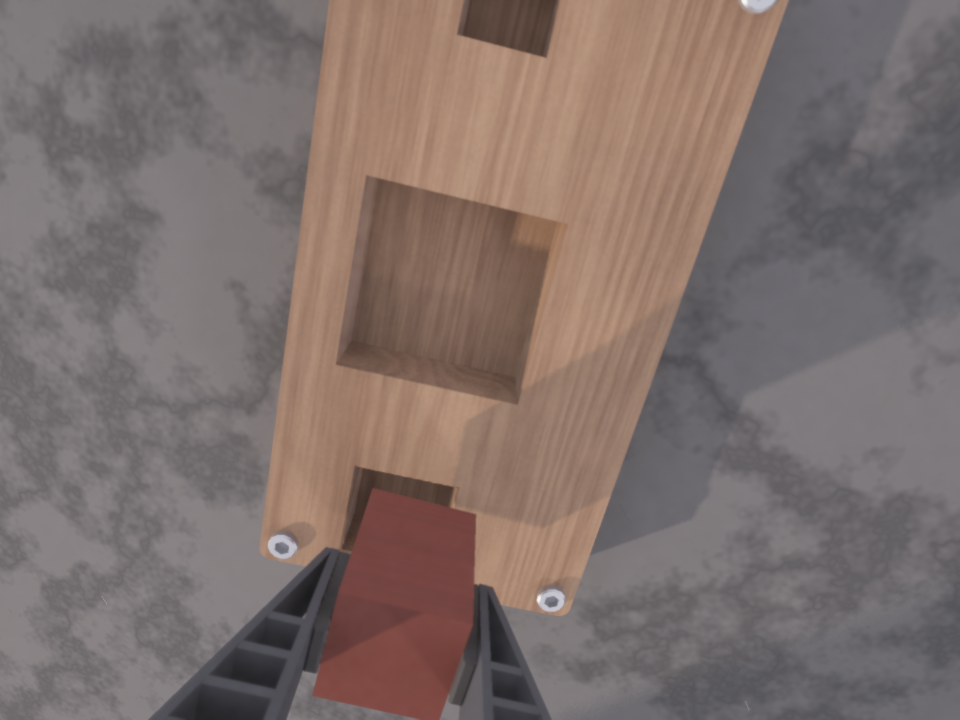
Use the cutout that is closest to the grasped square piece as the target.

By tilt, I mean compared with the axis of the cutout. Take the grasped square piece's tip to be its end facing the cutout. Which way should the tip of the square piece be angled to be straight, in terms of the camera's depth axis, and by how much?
Toward the camera, 2°

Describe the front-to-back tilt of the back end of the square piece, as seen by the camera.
Leaning toward the camera

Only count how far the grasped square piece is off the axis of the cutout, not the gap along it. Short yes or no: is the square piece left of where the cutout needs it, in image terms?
No

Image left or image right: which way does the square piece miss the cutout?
Image right

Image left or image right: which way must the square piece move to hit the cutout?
Image left

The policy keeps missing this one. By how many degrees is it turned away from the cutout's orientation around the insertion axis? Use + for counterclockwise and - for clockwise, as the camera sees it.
-3°

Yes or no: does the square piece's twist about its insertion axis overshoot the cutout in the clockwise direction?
Yes

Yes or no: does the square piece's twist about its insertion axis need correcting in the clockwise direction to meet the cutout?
No
